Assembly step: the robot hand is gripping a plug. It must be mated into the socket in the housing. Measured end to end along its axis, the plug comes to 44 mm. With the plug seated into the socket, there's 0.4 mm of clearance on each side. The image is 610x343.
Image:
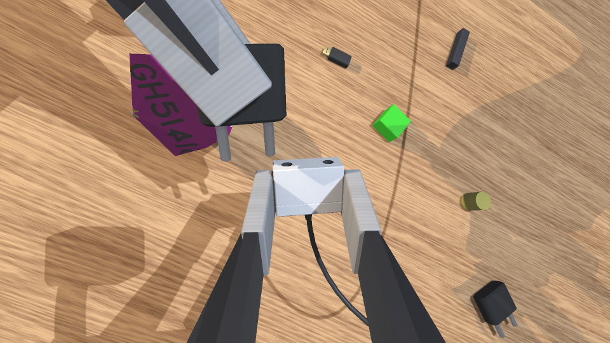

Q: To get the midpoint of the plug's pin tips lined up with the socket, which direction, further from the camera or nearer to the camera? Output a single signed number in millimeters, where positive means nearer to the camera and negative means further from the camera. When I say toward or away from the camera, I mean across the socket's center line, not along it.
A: -2.4

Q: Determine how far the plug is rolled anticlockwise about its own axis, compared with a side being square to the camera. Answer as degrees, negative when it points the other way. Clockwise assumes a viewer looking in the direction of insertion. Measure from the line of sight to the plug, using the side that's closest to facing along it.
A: 2

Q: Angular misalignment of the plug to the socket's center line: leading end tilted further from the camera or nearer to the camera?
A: further

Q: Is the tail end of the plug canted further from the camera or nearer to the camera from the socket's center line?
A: nearer

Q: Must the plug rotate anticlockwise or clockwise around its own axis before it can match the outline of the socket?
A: clockwise

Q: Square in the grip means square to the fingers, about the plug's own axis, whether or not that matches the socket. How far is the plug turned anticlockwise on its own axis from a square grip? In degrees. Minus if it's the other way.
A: 9

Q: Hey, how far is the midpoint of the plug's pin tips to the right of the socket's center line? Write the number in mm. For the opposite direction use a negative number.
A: -25.9

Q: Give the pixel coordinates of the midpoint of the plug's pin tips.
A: (248, 157)

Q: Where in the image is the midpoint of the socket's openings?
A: (307, 163)

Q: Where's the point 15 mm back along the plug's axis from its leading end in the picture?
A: (245, 123)

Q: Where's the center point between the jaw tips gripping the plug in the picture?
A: (247, 97)

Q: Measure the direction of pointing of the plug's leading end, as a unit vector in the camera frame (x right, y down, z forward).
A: [0.01, 0.89, 0.45]

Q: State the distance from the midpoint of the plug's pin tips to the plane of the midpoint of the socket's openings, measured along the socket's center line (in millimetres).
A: 5.2

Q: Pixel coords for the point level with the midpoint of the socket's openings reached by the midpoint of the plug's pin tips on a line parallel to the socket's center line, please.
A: (249, 168)

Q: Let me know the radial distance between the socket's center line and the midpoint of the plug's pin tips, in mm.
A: 26.1
